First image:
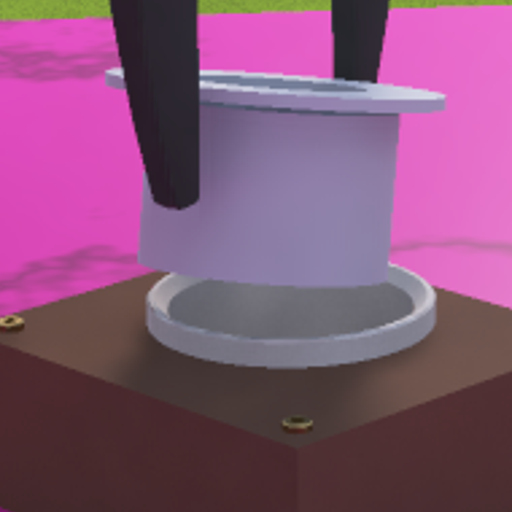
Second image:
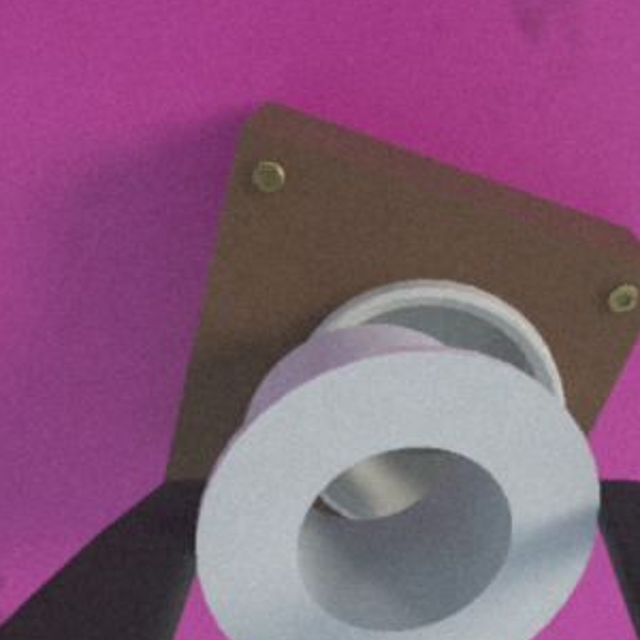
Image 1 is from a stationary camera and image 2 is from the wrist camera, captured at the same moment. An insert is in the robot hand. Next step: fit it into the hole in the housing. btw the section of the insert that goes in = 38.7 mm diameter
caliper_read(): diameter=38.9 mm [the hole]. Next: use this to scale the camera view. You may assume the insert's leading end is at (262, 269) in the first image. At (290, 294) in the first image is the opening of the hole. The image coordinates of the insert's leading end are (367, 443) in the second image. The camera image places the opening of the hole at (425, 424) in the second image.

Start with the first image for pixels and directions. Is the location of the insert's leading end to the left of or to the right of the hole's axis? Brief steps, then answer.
Leading end at (262, 269), hole at (290, 294)
Gap along the axis ≈ 6.7 mm
Pushed straight in, it lands at (263, 310)
Its miss has a component of 27.7 px left
Scale that way ≈ 6.41 px/mm
Offset = 27.7 / 6.41 = 4.3 mm
So: left
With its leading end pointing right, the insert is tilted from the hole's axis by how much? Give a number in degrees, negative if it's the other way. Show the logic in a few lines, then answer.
Leading end at (262, 269)
20 mm back along its center line: (272, 140)
If it were straight, that would be at (260, 144)
The difference has a component of 11.4 px right
At about 6.55 px/mm, that's 11.4 / 6.55 = 1.7 mm
Its rear end leans asin(1.7 / 20) = 5° that way, so its leading end points left
So: -5
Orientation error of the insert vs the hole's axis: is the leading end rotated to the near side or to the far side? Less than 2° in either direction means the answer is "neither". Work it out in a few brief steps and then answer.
If it were straight, the insert would be seen about 72° from end-on
It's seen about 83° from end-on
Its rear end leans 83 - 72 = 11° to the far side, so its leading end points to the near side
So: near side
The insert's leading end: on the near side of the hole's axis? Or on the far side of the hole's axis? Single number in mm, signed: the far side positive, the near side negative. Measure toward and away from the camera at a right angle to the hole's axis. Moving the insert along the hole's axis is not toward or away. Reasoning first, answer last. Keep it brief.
The first image: leading end at (262, 269), hole at (290, 294)
The second image: leading end at (367, 443), hole at (425, 424)
Let g be the gap along the axis, d the offset away from the first image's camera, and s the offset to the right in the first image
s ≈ -4.3 mm
In the first image it looks 3.8 mm out along the axis: 0.95 g + 0.31 d = 3.8
In the second image it looks -9.0 mm across the axis (right is positive): 0.91 d + 0.42 s = -9.0
Solving: g = 6.6 mm, d = -7.9 mm
So: -7.9
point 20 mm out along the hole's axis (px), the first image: (289, 171)
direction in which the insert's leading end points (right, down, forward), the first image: [-0.07, 0.99, 0.11]
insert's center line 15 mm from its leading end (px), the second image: (386, 491)
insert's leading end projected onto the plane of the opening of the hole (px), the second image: (369, 423)
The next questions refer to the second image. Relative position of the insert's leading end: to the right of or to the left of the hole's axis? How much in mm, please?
left, 9.1 mm
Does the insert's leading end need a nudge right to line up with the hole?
yes
